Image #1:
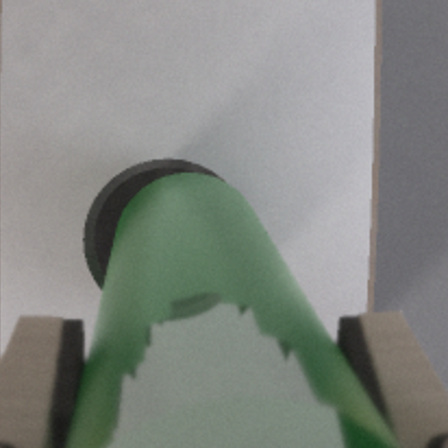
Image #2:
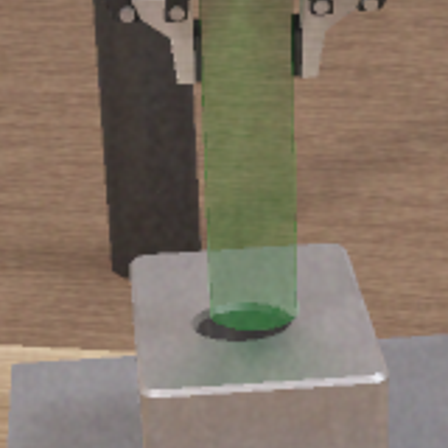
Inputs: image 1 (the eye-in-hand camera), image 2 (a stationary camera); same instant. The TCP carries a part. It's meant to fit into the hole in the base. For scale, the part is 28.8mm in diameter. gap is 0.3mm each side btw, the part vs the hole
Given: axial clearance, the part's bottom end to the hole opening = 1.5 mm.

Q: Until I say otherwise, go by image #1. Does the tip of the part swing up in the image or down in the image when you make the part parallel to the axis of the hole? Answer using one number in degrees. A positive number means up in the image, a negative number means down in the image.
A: 1
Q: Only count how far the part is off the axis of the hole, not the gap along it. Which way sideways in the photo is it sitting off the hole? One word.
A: right
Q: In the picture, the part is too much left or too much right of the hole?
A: Too much right
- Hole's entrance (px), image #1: [167, 241]
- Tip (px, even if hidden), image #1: [188, 243]
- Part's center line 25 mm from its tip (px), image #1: [192, 272]
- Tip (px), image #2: [253, 316]
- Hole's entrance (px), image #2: [241, 321]
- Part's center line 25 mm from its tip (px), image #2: [251, 243]
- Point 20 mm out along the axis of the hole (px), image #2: [238, 264]
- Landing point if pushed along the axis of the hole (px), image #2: [254, 320]
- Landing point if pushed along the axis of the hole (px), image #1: [188, 242]
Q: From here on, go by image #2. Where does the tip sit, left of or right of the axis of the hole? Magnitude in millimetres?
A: 4.2 mm right
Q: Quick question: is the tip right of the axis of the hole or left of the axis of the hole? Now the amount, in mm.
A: 4.2 mm right
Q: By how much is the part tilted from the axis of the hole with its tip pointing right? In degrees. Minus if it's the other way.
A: -1
